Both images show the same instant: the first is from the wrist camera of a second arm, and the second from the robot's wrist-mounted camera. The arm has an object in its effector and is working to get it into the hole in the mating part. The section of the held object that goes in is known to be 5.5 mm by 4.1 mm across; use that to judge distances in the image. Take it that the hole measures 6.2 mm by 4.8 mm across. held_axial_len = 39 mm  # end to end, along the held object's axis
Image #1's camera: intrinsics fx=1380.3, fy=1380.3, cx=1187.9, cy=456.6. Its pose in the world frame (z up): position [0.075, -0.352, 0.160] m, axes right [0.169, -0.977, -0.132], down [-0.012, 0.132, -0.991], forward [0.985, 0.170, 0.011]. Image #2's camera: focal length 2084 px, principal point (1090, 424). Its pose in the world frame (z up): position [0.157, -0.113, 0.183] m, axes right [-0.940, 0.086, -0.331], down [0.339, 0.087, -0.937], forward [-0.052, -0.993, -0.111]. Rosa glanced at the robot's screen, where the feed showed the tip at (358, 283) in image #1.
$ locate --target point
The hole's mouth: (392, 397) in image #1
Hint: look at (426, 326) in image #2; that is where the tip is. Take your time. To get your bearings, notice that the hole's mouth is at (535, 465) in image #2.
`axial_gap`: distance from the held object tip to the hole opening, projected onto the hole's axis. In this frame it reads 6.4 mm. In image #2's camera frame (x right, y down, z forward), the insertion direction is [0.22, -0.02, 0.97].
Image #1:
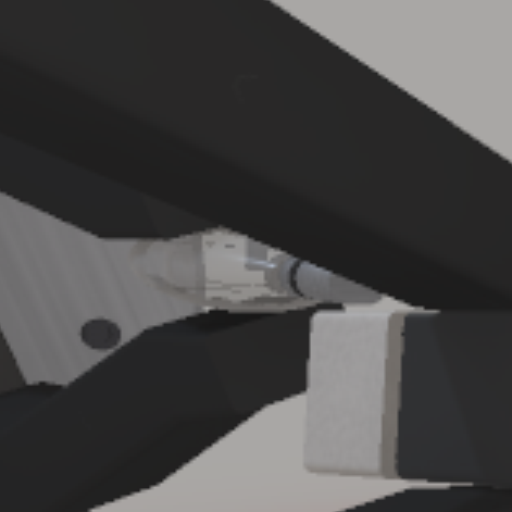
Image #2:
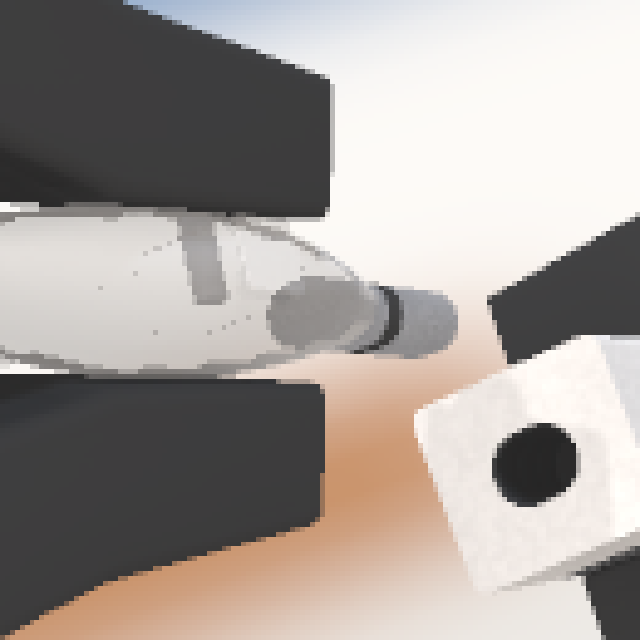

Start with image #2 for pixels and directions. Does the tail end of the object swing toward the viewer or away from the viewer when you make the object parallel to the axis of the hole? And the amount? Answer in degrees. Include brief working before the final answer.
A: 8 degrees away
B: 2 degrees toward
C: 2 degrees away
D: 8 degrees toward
Tip at (426, 326)
30 mm back along its center line: (64, 284)
If it were straight, that would be at (128, 309)
The difference has a component of 67.2 px away from the viewer
At about 16.2 px/mm, that's 67.2 / 16.2 = 4.1 mm
Its tail end leans asin(4.1 / 30) = 8° that way, so its tip points toward the viewer
Answer: D
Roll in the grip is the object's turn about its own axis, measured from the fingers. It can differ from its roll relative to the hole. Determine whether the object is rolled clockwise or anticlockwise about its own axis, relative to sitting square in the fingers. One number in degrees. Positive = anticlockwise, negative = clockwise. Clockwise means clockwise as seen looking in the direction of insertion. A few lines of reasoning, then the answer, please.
Across its tip, its midline runs from (420, 297) to (433, 354)
Square in the fingers, that would run from (428, 295) to (425, 356)
So it's rolled about 20° anticlockwise
Answer: 20
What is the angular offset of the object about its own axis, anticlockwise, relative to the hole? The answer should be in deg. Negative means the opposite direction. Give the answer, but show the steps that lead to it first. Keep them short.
Across its tip, its midline runs from (420, 297) to (433, 354)
Matched to the hole, that would run from (418, 298) to (435, 353)
So it's rolled about 5° clockwise
Answer: -5
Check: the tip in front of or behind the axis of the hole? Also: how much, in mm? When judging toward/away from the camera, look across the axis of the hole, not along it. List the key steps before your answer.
Image #2: tip at (426, 326), hole at (535, 465)
Image #1: tip at (358, 283), hole at (392, 397)
Let g be the gap along the axis, d the offset away from image #2's camera, and s the offset downward in image #2
s ≈ -9.6 mm
In image #2 it looks 6.4 mm out along the axis: 0.47 g + 0.88 d + 0.06 s = 6.4
In image #1 it looks 2.9 mm out along the axis: 0.57 g - 0.77 d - 0.28 s = 2.9
Solving: g = 6.4 mm, d = 4.5 mm
Answer: 4.5 mm behind
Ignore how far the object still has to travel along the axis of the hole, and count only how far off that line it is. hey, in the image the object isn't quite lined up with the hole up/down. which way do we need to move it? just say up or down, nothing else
down
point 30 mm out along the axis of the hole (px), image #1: (193, 390)
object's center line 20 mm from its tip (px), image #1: (253, 269)
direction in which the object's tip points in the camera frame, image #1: [0.84, 0.13, -0.52]
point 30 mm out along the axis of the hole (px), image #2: (277, 484)
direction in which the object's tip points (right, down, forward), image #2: [0.35, 0.03, 0.93]
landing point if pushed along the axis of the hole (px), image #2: (475, 328)
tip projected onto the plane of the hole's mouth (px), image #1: (404, 282)
